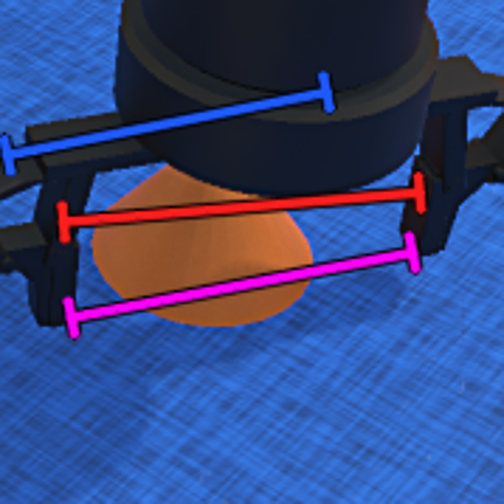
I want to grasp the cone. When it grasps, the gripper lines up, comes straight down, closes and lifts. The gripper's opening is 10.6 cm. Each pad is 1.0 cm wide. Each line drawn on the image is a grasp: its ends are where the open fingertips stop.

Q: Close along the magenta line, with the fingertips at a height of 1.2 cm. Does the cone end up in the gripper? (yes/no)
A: no
